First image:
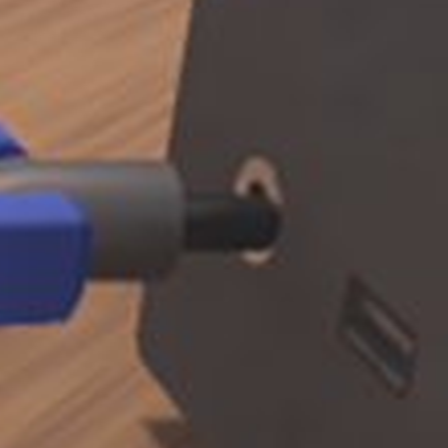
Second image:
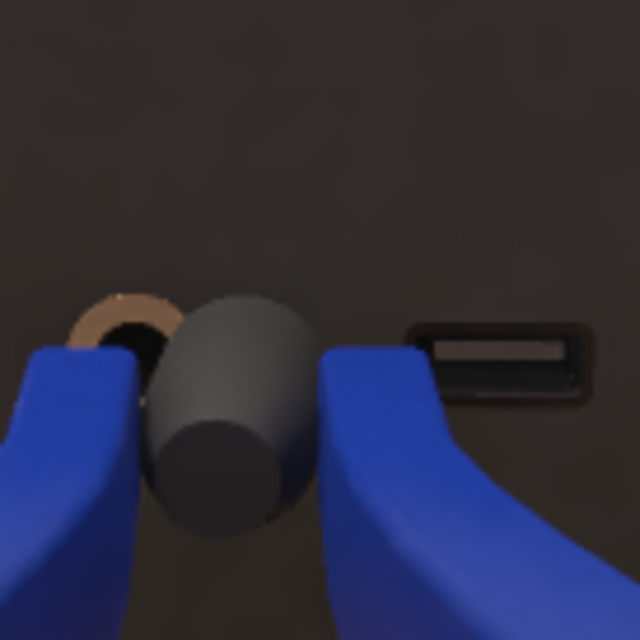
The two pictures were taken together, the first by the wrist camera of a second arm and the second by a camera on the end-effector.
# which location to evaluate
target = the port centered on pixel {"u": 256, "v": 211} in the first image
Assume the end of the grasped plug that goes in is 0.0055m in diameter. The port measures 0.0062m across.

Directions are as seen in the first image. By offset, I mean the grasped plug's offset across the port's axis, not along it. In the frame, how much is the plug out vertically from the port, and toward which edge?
1.2 mm, toward the bottom edge

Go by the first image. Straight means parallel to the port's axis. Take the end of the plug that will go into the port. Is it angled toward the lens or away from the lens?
Toward the lens

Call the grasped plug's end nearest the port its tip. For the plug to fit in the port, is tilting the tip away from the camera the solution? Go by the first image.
Yes

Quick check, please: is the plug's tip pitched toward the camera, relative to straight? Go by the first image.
Yes

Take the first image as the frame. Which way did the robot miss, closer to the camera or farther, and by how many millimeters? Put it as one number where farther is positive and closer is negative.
-9.5 mm
